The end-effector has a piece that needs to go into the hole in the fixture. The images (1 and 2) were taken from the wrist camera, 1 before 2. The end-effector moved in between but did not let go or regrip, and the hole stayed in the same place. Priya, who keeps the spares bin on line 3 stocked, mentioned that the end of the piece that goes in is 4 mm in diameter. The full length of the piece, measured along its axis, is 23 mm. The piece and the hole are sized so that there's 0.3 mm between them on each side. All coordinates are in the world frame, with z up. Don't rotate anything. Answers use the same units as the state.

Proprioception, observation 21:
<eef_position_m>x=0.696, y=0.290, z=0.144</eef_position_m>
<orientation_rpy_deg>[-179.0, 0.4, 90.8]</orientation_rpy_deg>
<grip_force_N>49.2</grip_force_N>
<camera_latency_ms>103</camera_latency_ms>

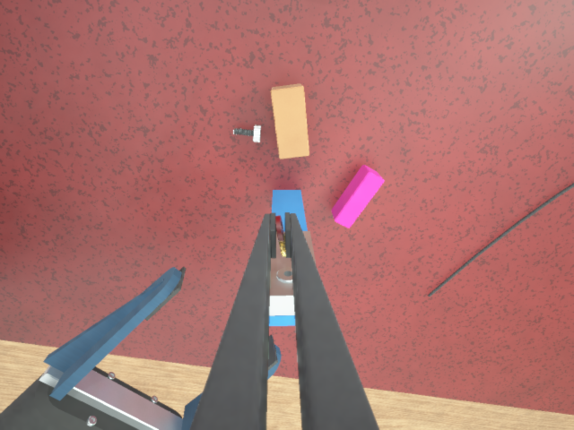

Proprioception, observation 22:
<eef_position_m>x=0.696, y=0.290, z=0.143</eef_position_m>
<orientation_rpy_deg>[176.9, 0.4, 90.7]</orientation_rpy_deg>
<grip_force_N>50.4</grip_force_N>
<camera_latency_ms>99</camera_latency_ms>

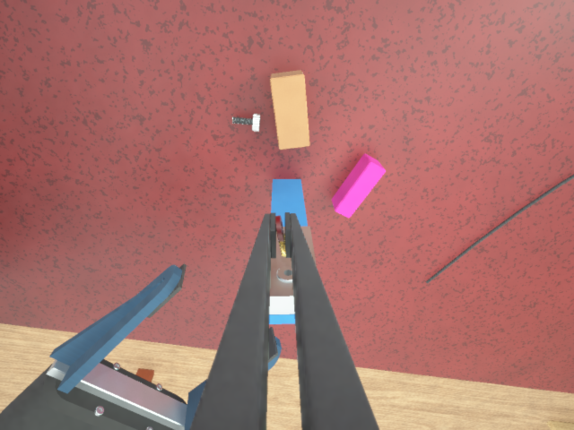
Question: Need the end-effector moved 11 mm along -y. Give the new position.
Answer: x=0.696, y=0.279, z=0.143

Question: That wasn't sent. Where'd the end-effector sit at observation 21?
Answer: x=0.696, y=0.290, z=0.144
